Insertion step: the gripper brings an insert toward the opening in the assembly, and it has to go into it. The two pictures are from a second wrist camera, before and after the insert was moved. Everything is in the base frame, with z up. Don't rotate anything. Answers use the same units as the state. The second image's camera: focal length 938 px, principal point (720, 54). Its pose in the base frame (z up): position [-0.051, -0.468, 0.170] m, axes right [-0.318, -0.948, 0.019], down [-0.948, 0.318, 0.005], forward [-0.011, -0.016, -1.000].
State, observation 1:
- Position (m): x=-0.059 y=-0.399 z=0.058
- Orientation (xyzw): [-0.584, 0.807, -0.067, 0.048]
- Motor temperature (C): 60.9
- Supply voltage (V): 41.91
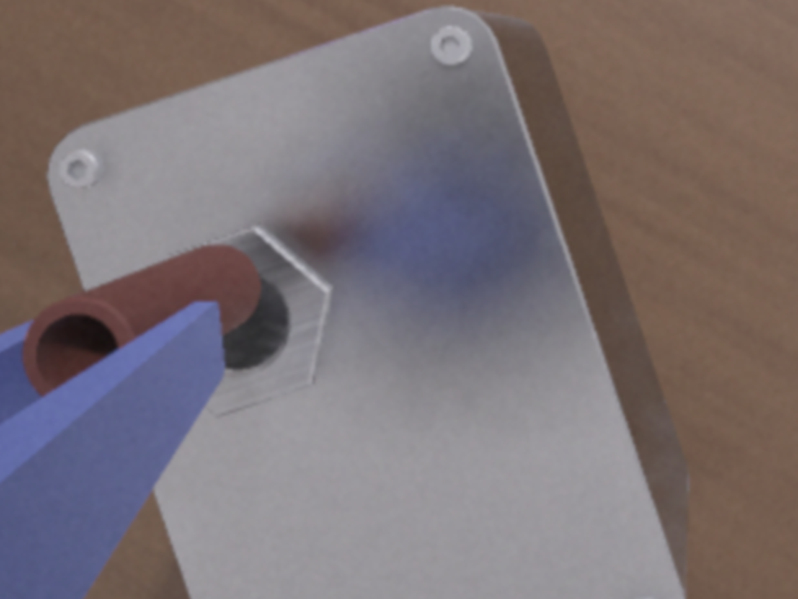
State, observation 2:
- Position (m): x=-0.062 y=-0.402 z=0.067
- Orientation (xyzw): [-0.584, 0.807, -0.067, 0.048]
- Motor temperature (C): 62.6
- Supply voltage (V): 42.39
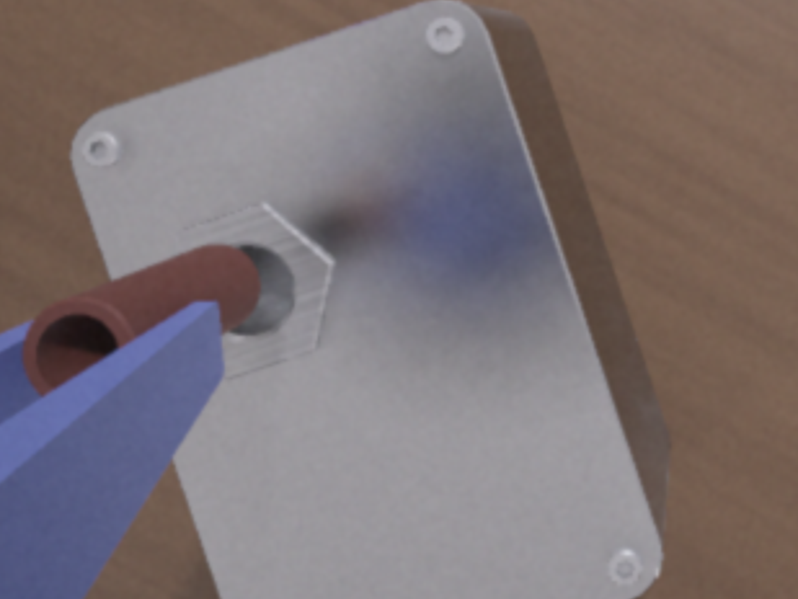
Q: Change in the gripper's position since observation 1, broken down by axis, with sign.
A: x=-0.003 y=-0.003 z=0.009
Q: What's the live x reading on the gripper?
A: -0.062
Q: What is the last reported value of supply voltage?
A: 42.39 V
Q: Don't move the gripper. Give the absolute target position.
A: x=-0.062 y=-0.402 z=0.067
